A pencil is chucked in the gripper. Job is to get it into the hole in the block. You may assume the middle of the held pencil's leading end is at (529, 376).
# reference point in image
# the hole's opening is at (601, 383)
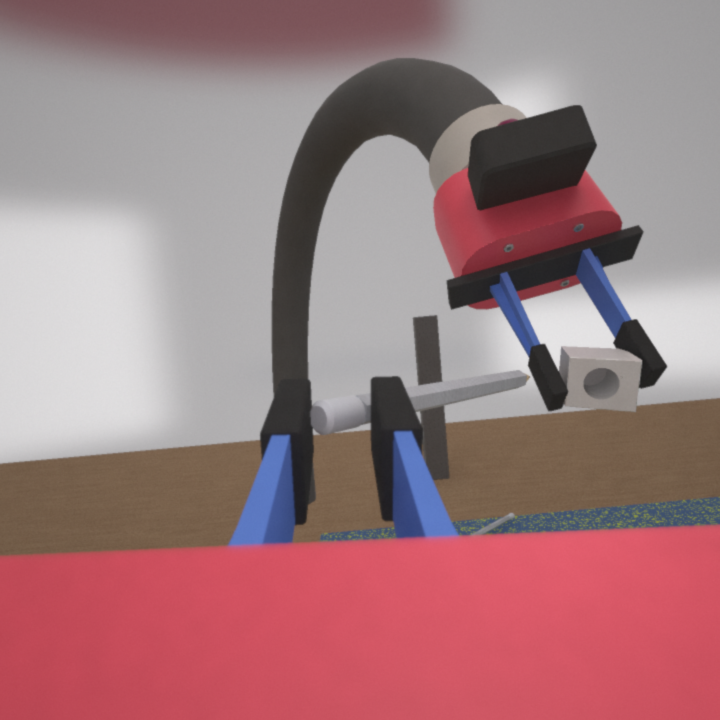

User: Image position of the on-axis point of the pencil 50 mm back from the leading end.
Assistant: (470, 388)

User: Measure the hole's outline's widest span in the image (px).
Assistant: 36 px

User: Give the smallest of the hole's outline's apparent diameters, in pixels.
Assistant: 31 px

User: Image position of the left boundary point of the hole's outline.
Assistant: (583, 382)

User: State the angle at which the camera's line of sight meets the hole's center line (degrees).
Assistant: 17°

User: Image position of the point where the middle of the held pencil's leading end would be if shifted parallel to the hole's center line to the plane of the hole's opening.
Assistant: (527, 368)

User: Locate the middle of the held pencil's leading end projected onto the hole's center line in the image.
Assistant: (610, 394)

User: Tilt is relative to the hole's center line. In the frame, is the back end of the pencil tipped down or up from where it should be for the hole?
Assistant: up

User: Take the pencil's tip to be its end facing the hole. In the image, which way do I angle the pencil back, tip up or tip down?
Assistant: Tip up

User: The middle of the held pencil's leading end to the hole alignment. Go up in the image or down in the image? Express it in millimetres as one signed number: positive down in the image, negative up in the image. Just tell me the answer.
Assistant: 5

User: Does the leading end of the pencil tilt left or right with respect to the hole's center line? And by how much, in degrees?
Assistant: Right, 24°

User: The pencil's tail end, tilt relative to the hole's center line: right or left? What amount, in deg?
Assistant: Left, 24°

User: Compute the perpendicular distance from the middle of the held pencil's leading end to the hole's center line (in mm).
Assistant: 30 mm
